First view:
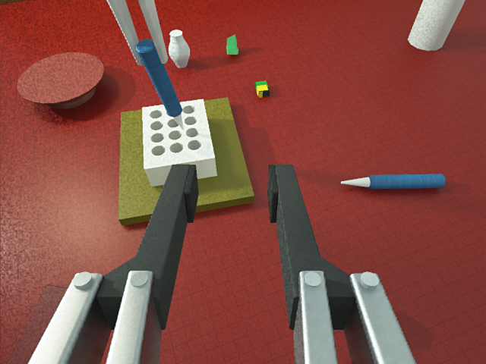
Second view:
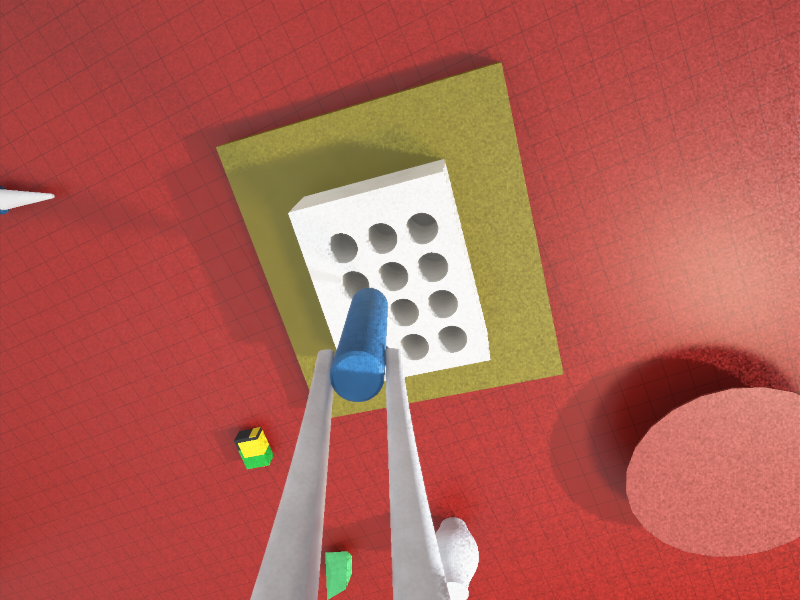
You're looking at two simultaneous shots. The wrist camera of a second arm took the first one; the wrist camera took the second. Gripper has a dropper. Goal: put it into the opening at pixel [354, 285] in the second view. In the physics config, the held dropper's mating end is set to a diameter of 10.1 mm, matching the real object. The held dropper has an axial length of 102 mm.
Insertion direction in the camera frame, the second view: [0.10, -0.40, 0.91]
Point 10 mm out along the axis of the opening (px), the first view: (190, 125)
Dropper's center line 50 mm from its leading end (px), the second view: (366, 322)
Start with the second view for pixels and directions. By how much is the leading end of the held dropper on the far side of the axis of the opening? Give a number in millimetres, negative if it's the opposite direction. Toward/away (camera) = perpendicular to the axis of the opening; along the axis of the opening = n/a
-3.4
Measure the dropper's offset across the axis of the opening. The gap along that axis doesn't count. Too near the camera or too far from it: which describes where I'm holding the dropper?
Too near the camera.
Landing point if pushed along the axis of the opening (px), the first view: (183, 132)
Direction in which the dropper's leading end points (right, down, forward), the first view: [0.11, 0.45, 0.89]
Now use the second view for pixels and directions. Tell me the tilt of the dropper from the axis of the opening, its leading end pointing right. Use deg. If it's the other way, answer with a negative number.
-1
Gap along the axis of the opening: 4.6 mm
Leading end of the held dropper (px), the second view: (372, 289)
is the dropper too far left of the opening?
no
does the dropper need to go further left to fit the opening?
yes
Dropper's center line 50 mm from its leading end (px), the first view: (167, 94)
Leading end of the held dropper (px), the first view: (183, 129)
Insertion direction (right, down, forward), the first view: [0.01, 0.59, 0.81]
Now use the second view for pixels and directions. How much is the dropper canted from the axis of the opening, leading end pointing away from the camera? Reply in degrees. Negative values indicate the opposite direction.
11
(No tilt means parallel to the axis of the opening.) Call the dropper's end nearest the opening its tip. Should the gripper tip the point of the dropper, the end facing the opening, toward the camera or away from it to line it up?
Toward the camera
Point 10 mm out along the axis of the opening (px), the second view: (350, 294)
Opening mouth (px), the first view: (192, 132)
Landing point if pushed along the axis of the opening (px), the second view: (373, 285)
